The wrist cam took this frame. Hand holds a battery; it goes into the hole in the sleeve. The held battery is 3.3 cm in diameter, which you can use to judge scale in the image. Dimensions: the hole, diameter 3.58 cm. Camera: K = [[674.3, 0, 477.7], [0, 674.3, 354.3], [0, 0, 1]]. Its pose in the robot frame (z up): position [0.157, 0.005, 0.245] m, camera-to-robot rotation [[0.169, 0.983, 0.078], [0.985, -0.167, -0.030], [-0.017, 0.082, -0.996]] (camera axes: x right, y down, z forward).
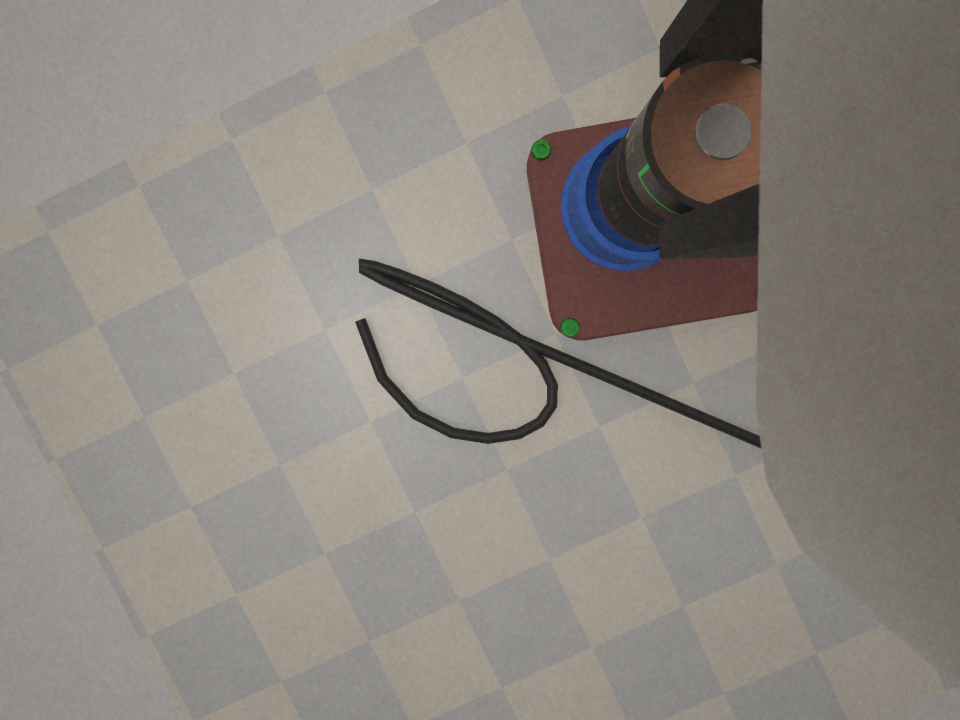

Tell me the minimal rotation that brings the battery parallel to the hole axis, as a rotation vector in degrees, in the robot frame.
[0, 2, 0]
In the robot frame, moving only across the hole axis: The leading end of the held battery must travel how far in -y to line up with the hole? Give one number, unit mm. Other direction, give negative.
+2
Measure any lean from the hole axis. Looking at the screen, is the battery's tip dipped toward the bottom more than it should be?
Yes
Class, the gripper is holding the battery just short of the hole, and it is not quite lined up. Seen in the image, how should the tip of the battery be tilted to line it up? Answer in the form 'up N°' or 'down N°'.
up 2°
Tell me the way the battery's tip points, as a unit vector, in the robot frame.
[0.03, 0.00, -1.00]
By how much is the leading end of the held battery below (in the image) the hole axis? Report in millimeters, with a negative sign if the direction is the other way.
0
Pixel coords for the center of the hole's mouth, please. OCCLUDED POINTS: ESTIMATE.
x=644, y=192
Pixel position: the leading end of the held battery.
x=652, y=190
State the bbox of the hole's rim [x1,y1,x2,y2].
[585, 132, 704, 252]
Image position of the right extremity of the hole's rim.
x=704, y=192
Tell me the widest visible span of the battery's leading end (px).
112
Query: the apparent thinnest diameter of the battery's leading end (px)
109
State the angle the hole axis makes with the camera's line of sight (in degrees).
15
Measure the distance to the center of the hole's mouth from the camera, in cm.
21.6 cm
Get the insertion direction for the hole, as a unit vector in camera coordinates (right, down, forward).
[0.02, -0.08, 1.00]
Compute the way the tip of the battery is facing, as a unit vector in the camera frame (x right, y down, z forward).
[0.02, -0.05, 1.00]
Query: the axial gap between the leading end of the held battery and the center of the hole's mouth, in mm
2
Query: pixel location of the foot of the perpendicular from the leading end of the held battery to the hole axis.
x=646, y=191
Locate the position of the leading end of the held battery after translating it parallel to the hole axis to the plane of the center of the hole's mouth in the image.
x=650, y=191
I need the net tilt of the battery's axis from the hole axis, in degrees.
2
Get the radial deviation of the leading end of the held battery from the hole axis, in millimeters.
2
